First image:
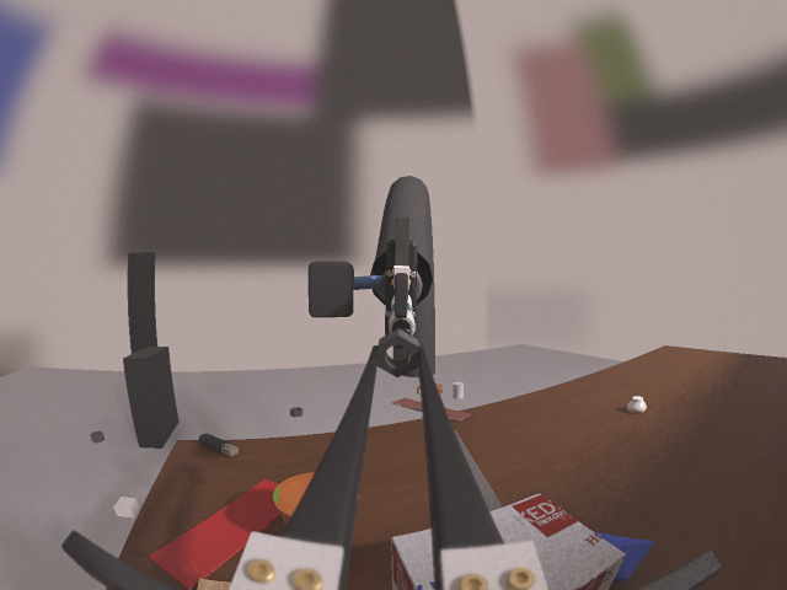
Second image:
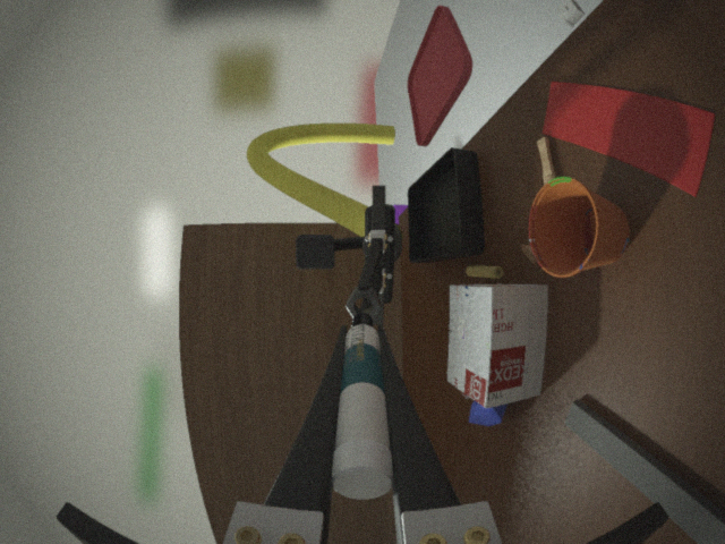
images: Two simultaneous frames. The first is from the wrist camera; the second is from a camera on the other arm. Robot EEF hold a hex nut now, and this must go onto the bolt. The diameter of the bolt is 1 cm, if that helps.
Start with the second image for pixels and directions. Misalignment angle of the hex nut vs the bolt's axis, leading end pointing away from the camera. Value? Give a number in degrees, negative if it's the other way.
0
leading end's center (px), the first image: (398, 349)
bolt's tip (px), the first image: (401, 338)
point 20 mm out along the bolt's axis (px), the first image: (401, 352)
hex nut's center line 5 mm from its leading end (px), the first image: (398, 353)
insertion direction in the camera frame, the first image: [0.02, -0.17, 0.99]
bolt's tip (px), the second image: (362, 321)
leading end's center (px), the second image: (363, 306)
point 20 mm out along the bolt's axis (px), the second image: (362, 305)
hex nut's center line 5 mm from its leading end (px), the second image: (363, 303)
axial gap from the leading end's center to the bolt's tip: 14.4 mm
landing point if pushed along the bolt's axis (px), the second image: (363, 318)
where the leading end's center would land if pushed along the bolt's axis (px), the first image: (398, 338)
